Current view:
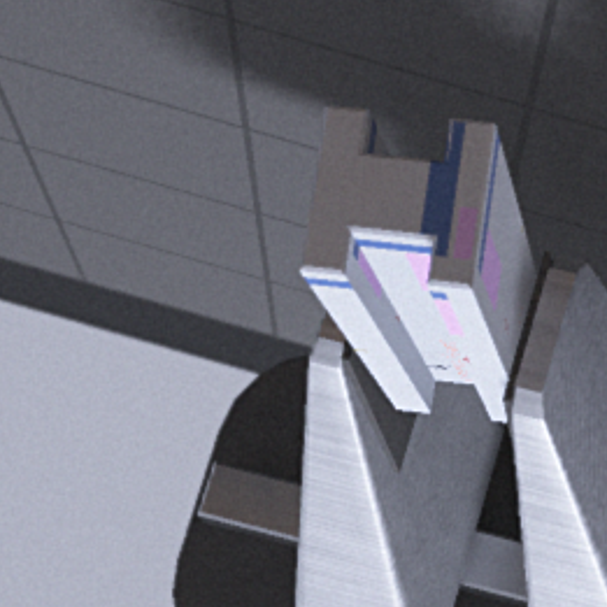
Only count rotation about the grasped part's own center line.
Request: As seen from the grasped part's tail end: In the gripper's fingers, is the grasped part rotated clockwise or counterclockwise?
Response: Clockwise
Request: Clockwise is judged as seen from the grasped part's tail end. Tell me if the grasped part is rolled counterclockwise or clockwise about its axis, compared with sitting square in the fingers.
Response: Clockwise
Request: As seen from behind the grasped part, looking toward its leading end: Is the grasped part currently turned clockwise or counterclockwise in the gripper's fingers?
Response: Clockwise
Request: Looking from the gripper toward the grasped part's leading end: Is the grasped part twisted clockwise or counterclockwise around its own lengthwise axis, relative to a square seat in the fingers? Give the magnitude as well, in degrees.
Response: Clockwise, 8°
